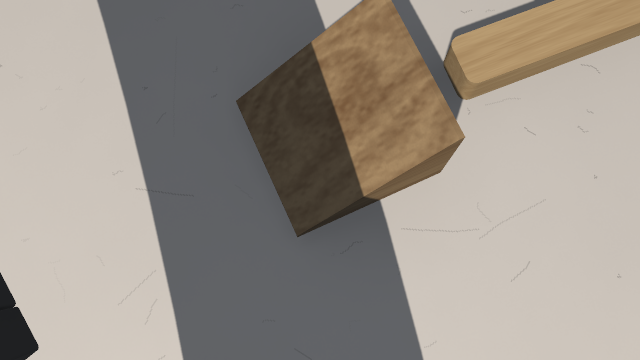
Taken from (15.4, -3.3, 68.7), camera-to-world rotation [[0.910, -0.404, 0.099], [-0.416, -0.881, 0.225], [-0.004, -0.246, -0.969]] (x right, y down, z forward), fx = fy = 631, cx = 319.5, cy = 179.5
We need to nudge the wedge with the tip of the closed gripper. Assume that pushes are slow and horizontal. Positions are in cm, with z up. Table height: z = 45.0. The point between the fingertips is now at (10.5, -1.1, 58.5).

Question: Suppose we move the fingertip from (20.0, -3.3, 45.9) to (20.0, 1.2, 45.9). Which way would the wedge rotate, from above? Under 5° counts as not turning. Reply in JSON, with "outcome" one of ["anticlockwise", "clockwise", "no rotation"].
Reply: {"outcome": "no rotation"}
